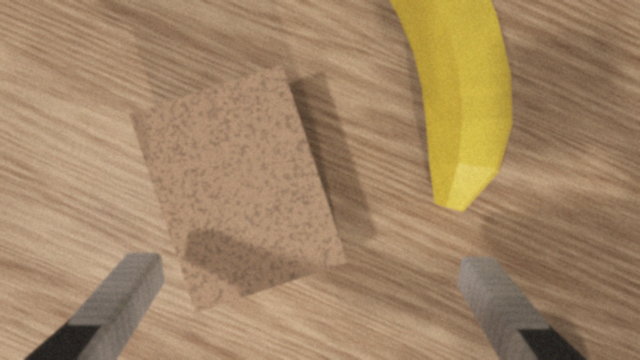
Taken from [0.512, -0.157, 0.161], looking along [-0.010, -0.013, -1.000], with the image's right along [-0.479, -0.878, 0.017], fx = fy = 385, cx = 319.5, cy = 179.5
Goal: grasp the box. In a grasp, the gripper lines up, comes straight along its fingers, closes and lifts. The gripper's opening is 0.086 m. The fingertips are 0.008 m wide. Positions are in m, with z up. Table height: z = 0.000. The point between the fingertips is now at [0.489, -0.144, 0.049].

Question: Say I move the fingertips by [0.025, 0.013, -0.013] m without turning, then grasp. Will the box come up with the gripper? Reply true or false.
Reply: false

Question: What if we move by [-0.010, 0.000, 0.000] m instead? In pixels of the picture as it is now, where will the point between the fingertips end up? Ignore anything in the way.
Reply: [328, 300]

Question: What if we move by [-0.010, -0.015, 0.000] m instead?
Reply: [374, 275]

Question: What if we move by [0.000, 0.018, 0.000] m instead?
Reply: [257, 300]

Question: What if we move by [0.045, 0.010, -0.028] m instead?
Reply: [229, 156]

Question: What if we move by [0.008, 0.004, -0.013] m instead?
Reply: [290, 246]
